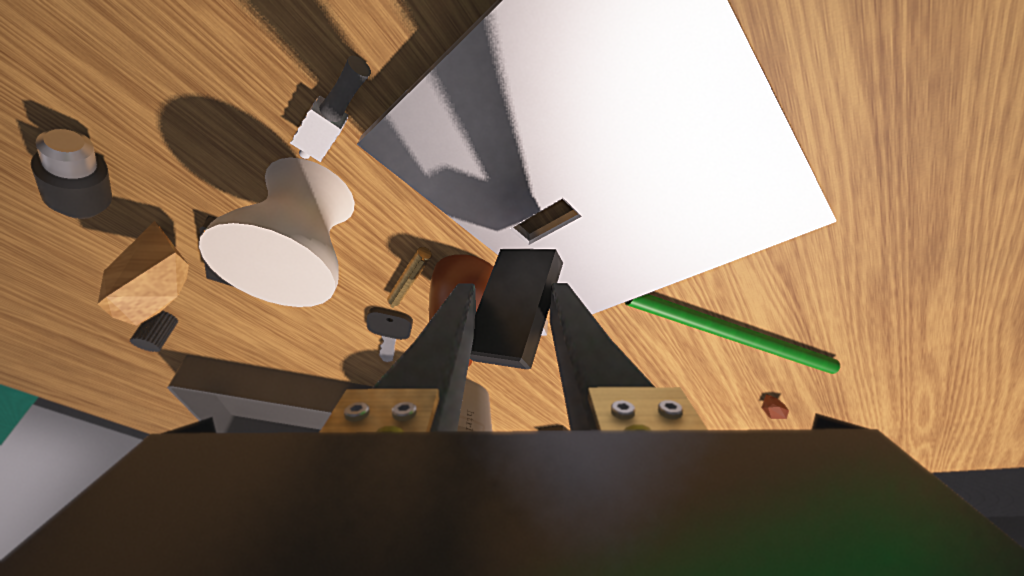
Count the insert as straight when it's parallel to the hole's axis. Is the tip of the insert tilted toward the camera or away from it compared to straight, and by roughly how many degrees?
Toward the camera, 9.6°
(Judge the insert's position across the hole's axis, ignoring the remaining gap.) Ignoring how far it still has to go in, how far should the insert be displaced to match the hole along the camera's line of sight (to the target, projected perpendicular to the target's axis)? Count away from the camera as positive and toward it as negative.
-3.2 mm
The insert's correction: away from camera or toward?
Toward the camera.
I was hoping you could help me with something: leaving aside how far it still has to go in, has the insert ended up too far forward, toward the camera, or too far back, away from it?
back
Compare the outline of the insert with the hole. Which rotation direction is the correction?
Counterclockwise
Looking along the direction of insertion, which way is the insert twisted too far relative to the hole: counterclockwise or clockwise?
clockwise
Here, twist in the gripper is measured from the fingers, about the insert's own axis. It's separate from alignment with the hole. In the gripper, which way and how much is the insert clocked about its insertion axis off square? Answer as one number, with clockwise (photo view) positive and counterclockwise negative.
-24.3°
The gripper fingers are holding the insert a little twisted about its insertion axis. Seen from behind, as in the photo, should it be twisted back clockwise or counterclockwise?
Clockwise
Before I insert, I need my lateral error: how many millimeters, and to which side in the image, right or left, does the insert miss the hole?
3.7 mm, left
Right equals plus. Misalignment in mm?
-3.7 mm
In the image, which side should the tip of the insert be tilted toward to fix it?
Left
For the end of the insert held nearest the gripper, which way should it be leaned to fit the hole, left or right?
right
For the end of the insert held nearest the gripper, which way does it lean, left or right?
left
